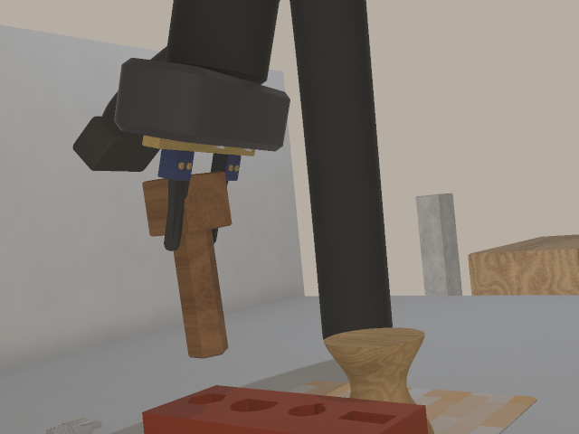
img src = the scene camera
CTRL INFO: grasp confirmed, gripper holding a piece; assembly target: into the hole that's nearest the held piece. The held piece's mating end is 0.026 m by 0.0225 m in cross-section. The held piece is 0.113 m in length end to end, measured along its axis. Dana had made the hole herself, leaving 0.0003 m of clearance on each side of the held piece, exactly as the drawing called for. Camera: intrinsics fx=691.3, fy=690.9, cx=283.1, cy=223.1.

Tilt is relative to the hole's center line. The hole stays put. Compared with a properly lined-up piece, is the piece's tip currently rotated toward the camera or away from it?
The tip is rotated 3° away from the camera.

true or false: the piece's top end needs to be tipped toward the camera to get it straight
false

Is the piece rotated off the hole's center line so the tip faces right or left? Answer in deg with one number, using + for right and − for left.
3

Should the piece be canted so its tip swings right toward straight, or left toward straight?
Left

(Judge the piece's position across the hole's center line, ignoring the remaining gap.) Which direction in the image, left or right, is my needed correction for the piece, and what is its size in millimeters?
Left, 4.2 mm

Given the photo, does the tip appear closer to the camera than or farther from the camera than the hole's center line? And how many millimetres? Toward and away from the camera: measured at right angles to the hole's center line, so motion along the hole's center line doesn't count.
Unclear from this view: somewhere between 8.0 mm closer and 4.0 mm farther. I'd look again from closer, or from another side.
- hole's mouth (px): [206, 398]
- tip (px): [208, 353]
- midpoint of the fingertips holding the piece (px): [190, 247]
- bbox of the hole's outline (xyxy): [187, 393, 226, 404]
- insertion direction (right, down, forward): [0.10, 1.00, 0.01]
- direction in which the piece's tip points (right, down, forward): [0.13, 0.99, 0.06]
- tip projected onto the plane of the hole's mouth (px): [213, 399]
